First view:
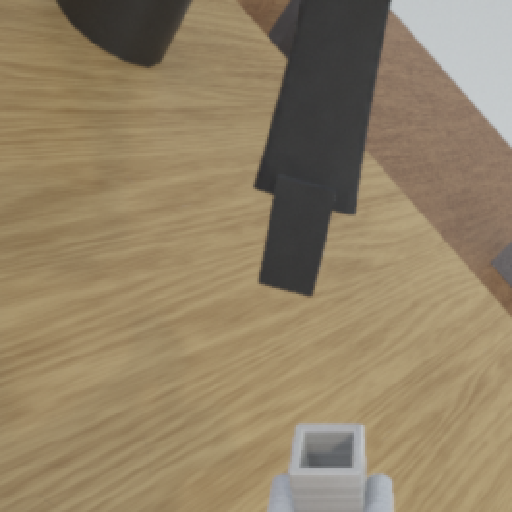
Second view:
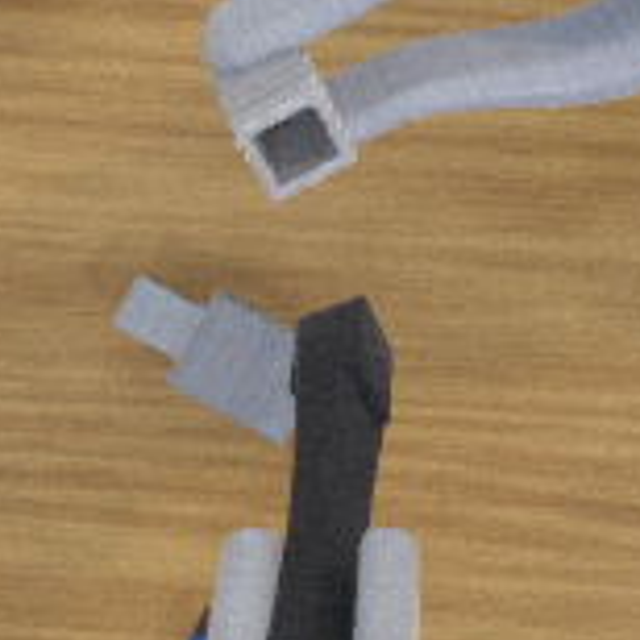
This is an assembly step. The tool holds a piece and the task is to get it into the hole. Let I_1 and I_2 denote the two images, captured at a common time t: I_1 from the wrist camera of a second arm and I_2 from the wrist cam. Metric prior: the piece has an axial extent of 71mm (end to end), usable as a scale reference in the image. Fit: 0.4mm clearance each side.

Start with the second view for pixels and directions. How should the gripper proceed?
Tilt the piece's rear end 13° to the right and 15° further from the camera, pivoting on its tip. Move the piece 3.1 mm to the right and 4.2 mm nearer to the camera. Then slide it straight in.

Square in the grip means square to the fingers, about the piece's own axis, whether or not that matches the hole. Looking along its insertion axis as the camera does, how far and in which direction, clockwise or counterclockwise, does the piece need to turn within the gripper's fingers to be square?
It needs to turn 21° clockwise in the fingers.

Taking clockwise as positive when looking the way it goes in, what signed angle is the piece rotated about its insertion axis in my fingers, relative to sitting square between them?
-21°
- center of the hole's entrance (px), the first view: x=327, y=447
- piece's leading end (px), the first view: x=288, y=280
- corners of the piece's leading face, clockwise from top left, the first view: x=266, y=265, x=316, y=278, x=311, y=297, x=258, y=283
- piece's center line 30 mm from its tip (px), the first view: x=332, y=67
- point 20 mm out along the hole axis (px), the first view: x=317, y=356
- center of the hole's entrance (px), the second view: x=297, y=148
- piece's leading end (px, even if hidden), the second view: x=346, y=333
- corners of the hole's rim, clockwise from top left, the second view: x=250, y=139, x=313, y=106, x=342, y=157, x=281, y=189
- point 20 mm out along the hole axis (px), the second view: x=336, y=238
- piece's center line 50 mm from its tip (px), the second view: x=320, y=616
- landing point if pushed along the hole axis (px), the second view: x=284, y=183
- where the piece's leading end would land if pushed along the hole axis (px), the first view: x=307, y=432
